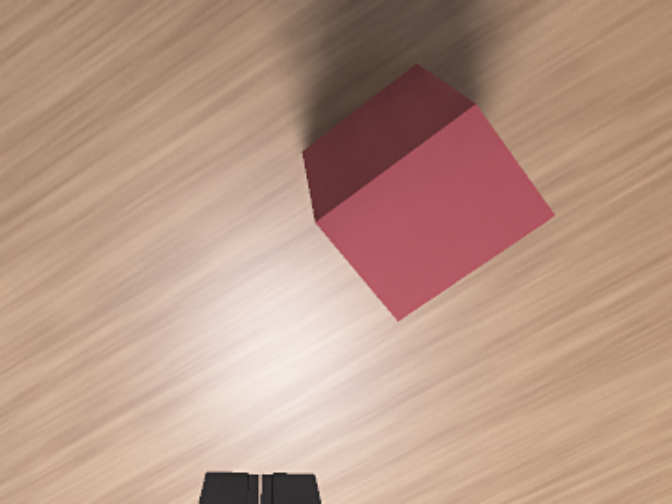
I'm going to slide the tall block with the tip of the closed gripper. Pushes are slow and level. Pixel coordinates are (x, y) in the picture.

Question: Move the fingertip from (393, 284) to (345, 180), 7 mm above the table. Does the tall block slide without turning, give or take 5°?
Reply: No.
